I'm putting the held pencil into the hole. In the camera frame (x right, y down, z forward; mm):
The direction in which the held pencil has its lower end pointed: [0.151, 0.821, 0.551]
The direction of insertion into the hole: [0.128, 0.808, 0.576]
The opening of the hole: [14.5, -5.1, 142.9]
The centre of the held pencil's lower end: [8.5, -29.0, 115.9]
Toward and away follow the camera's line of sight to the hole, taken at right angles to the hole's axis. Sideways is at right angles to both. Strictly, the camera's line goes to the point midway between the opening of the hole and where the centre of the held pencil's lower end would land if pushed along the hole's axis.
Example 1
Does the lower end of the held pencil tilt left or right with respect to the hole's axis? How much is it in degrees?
1.3° right

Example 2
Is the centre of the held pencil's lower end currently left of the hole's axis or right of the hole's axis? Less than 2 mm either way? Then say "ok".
ok

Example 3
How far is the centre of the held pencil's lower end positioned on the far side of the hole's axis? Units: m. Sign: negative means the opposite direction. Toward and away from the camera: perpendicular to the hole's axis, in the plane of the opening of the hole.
-0.0082

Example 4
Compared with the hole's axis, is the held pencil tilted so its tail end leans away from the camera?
yes
